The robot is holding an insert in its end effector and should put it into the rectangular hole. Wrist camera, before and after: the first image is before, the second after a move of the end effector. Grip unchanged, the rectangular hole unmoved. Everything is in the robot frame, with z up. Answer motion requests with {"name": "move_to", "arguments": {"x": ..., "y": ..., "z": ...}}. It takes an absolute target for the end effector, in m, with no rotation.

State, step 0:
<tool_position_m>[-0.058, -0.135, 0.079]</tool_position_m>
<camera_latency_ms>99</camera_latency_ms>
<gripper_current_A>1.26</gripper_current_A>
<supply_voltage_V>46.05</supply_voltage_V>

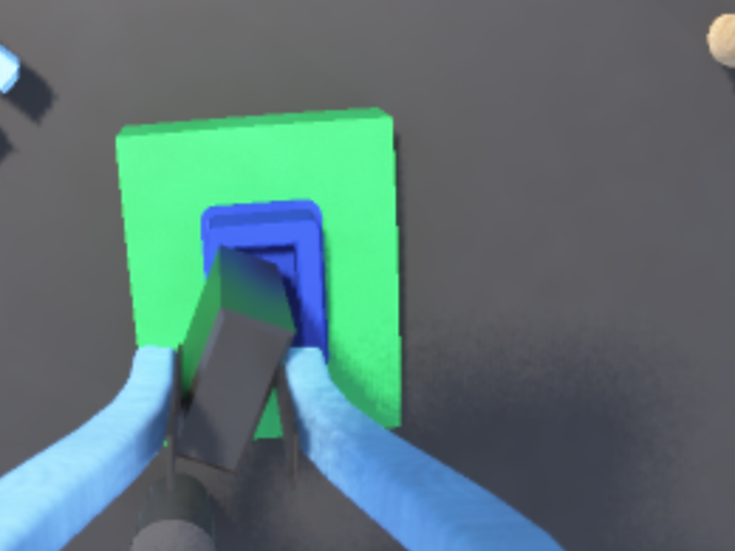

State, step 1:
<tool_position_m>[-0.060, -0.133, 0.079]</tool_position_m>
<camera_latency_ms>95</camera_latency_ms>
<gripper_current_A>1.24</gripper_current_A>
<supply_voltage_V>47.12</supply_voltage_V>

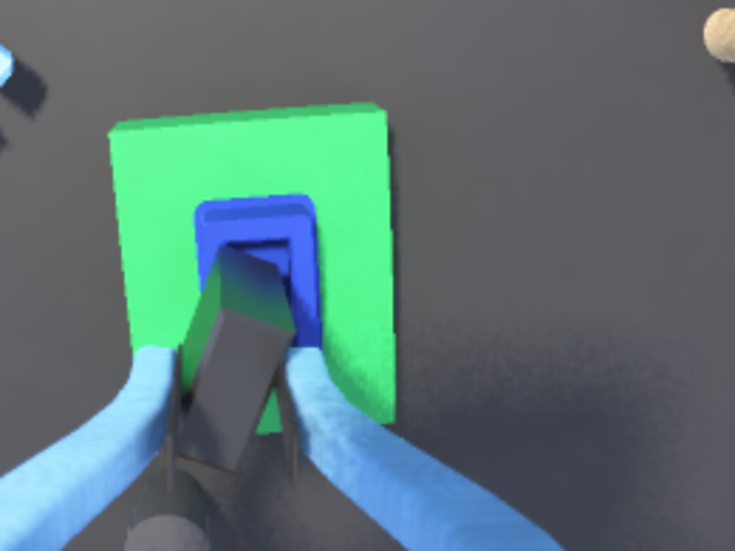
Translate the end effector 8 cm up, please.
{"name": "move_to", "arguments": {"x": -0.060, "y": -0.133, "z": 0.159}}
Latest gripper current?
1.24 A
